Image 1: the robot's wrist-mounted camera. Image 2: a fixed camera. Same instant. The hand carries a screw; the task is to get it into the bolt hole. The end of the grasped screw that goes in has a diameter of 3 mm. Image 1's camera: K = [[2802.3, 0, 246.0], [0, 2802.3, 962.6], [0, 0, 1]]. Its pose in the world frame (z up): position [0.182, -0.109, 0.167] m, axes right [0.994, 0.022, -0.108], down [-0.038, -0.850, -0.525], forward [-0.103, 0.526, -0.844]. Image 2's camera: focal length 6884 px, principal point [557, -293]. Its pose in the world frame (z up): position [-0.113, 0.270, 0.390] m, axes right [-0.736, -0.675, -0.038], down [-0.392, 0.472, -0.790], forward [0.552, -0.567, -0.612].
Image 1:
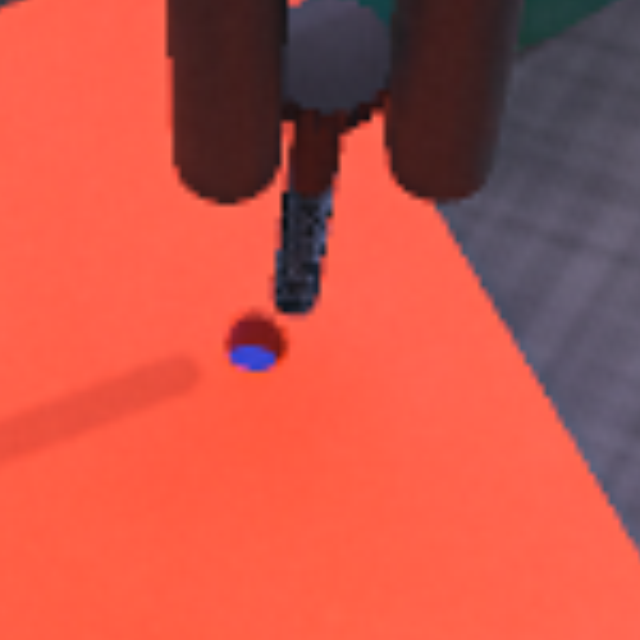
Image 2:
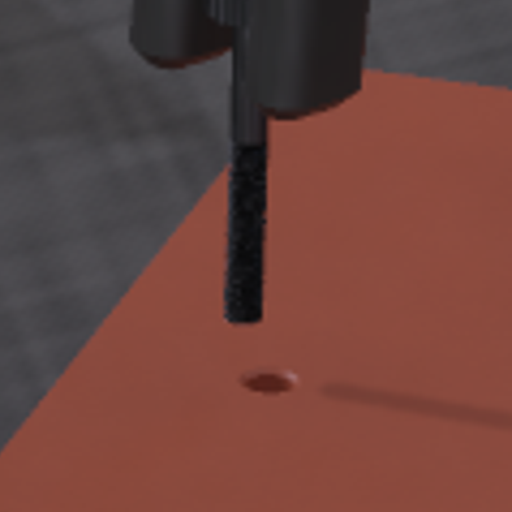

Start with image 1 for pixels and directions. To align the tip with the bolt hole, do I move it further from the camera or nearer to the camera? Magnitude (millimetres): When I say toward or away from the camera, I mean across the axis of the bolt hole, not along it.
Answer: nearer, 1.0 mm
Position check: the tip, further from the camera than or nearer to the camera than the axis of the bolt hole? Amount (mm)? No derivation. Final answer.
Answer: further, 1.0 mm
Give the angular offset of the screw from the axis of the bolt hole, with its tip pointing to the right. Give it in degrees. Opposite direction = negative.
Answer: 0.0
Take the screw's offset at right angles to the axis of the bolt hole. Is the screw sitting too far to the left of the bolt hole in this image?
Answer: No
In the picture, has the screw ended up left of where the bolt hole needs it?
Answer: No
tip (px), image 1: [294, 297]
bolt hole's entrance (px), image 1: [254, 341]
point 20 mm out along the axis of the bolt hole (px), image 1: [273, 176]
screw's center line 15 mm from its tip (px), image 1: [312, 169]
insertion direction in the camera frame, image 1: [-0.05, 0.25, 0.97]
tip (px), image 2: [243, 317]
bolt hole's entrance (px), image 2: [269, 380]
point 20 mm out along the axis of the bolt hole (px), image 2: [278, 131]
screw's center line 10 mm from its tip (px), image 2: [247, 193]
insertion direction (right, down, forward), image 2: [-0.05, 0.95, 0.32]
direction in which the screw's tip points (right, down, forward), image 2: [-0.05, 0.95, 0.32]
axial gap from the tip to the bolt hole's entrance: 4.6 mm
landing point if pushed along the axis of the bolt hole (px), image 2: [241, 373]
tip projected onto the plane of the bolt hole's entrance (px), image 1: [289, 331]
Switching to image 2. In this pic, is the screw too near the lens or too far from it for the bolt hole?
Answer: Too far
